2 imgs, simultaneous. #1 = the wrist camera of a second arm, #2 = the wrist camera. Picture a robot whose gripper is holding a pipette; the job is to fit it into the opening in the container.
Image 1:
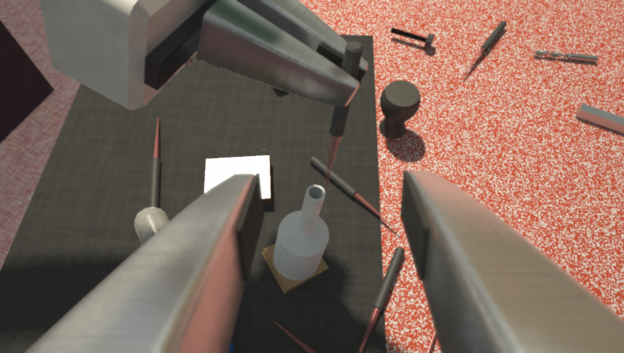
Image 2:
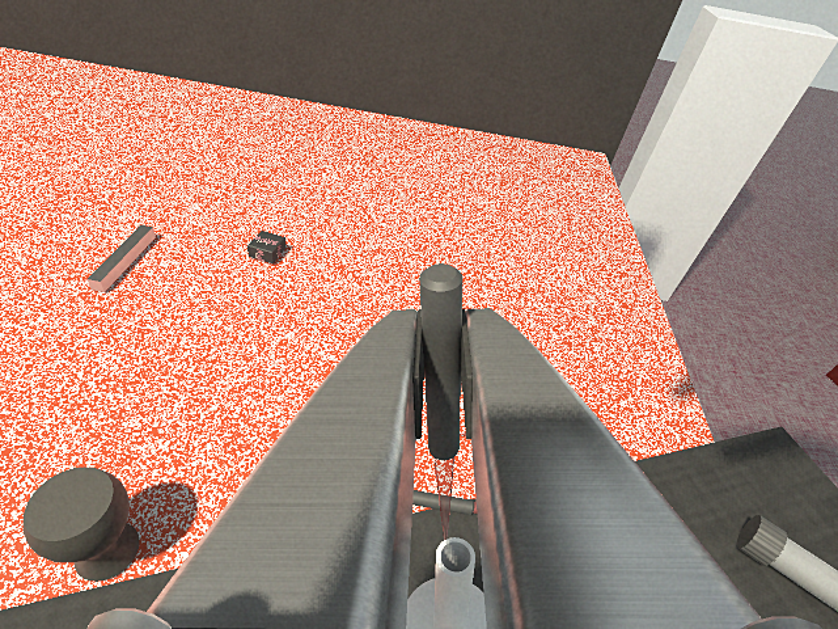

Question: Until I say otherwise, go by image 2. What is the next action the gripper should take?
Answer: Swing the pipette's back end 4° farther from the camera, pivoting on its tip. Shift the pipette 3.3 mm right and 3.6 mm closer to the camera. Then guide it straight in.
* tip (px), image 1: [324, 188]
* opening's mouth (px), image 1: [315, 192]
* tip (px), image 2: [445, 538]
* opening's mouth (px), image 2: [455, 556]
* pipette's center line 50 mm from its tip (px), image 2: [443, 435]
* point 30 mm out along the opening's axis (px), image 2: [461, 496]
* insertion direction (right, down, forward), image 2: [0.00, 0.79, 0.61]
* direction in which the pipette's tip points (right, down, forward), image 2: [0.04, 0.75, 0.66]
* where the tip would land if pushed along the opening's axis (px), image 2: [445, 542]
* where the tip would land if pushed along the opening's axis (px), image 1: [323, 191]
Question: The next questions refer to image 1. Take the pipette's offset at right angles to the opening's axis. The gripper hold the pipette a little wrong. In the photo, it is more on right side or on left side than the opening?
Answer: Right side
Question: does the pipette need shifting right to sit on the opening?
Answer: no
